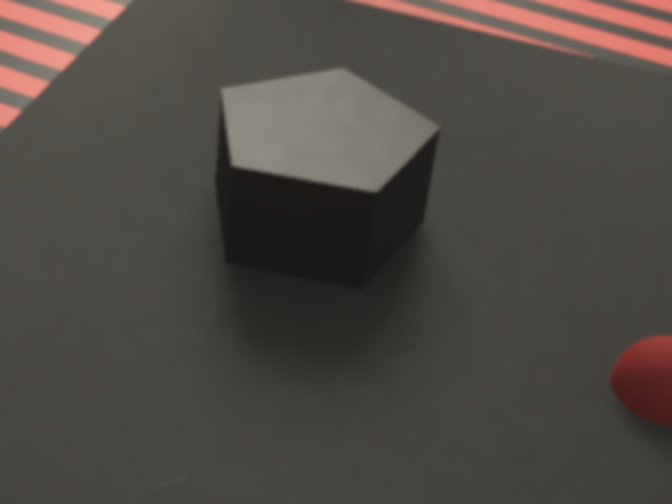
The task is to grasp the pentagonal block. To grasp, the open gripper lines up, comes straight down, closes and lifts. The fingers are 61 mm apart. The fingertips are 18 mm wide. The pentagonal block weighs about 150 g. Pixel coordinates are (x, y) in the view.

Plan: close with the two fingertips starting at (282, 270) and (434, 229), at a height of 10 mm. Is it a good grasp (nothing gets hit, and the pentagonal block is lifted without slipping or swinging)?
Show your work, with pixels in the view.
Way in: clear.
The fingers overlap it by 31 mm from their tips.
They meet a corner or a slope.
That's too steep for friction to hold.
Answer: No.
